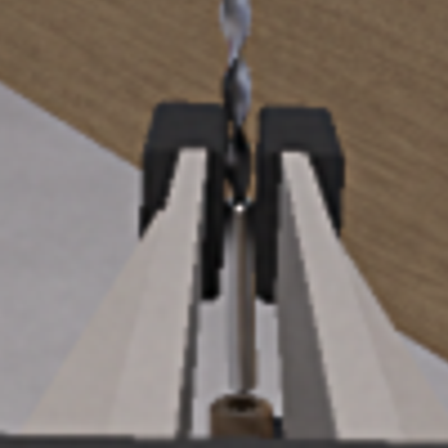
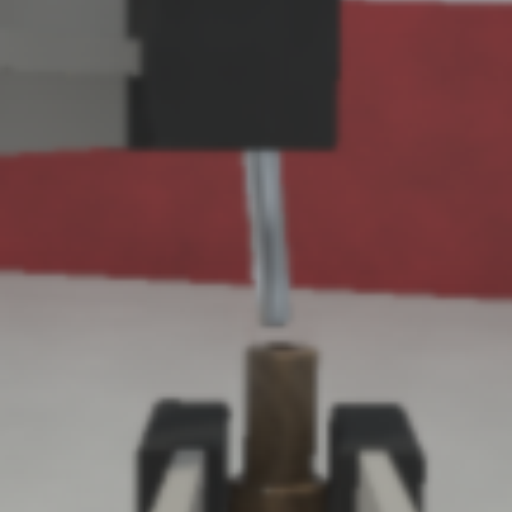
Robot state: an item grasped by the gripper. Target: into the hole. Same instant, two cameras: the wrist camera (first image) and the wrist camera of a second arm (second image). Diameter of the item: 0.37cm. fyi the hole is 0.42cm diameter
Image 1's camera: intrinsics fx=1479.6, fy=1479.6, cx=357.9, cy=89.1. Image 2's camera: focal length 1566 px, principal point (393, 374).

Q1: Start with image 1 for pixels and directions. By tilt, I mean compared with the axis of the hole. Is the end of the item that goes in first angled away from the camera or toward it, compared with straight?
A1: away
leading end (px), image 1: (242, 388)
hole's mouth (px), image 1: (241, 404)
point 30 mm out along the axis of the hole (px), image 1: (251, 177)
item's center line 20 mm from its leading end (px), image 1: (239, 241)
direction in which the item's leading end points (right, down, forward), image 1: [0.00, 0.96, 0.27]
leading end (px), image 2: (275, 324)
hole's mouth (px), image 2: (282, 347)
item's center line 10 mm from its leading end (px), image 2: (268, 235)
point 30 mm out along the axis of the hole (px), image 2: (288, 74)
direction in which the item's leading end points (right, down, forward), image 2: [0.07, 0.98, 0.19]
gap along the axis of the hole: 2.6 mm
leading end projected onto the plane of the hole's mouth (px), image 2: (274, 348)
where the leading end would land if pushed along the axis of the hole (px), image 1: (241, 408)
